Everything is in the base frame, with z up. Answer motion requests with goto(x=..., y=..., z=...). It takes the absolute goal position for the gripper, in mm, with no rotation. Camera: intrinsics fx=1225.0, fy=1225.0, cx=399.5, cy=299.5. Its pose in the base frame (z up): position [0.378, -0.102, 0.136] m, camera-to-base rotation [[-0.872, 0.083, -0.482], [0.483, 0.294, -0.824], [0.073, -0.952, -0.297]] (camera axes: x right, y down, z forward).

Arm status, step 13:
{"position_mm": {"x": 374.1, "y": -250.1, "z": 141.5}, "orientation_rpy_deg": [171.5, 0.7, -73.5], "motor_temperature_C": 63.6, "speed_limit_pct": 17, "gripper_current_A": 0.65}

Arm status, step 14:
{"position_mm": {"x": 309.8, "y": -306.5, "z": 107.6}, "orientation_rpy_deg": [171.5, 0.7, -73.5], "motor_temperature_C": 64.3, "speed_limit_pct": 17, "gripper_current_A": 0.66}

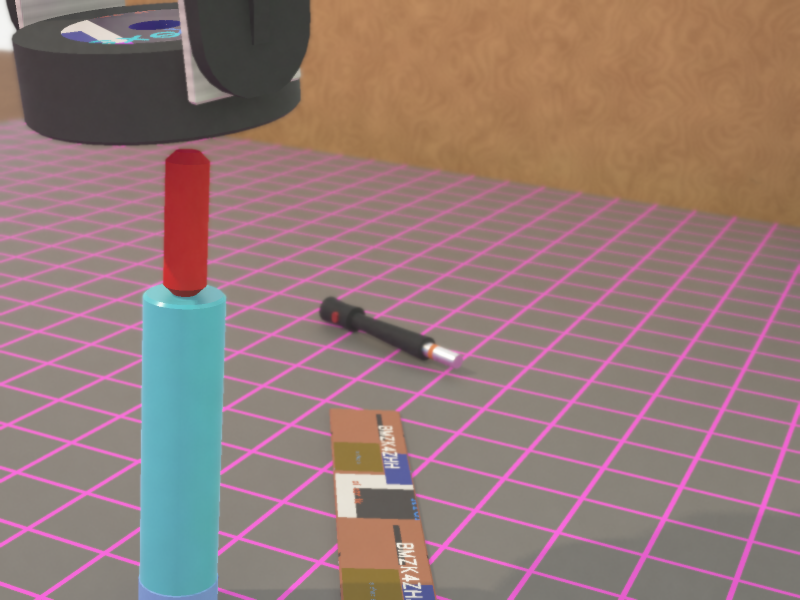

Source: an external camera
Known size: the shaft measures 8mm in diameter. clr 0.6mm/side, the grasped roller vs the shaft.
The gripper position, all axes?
{"x": 309.8, "y": -306.5, "z": 107.6}

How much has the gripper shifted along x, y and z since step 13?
{"x": -64.3, "y": -56.4, "z": -33.9}

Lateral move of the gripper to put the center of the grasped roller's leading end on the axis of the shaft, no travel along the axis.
goto(x=305.2, y=-307.6, z=107.6)

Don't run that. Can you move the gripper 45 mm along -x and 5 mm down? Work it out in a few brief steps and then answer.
Now at {"x": 309.8, "y": -306.5, "z": 107.6}
Move by {"x": -45.0, "y": 0.0, "z": -5.0}
x: 309.8 - 45.0 = 264.8
y: -306.5 + 0.0 = -306.5
z: 107.6 - 5.0 = 102.6
=> goto(x=264.8, y=-306.5, z=102.6)
